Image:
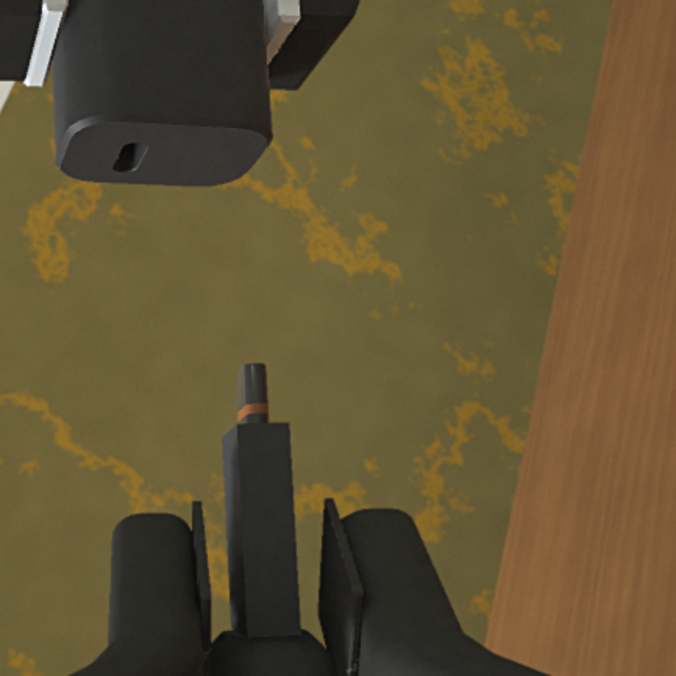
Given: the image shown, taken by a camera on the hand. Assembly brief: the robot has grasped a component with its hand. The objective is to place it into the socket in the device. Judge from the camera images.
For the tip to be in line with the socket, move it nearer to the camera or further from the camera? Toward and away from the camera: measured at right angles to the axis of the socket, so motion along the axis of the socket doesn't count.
further
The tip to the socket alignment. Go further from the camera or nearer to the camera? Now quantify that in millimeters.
further, 9.7 mm
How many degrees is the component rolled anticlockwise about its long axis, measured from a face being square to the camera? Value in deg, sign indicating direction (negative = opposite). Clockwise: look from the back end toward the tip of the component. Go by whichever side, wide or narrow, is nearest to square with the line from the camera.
-9
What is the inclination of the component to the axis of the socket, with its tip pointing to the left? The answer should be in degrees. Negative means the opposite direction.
-1
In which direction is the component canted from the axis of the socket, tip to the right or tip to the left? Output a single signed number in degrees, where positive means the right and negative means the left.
1
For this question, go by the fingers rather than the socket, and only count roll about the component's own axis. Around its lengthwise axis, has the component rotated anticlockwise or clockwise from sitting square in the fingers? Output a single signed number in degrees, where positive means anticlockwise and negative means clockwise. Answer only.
-3
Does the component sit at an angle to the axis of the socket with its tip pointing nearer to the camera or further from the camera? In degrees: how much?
nearer, 3 degrees
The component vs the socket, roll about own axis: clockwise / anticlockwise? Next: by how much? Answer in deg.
anticlockwise, 10 degrees
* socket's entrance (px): (130, 157)
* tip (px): (250, 369)
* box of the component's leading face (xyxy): [236, 362, 266, 375]
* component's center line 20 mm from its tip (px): (262, 599)
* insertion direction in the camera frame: [-0.05, -0.98, 0.18]
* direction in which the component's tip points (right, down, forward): [-0.04, -0.99, 0.13]
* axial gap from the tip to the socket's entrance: 24.6 mm
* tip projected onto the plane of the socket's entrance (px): (233, 108)
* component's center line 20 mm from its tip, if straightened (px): (266, 600)
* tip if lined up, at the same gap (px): (141, 396)
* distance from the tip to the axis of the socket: 14.1 mm
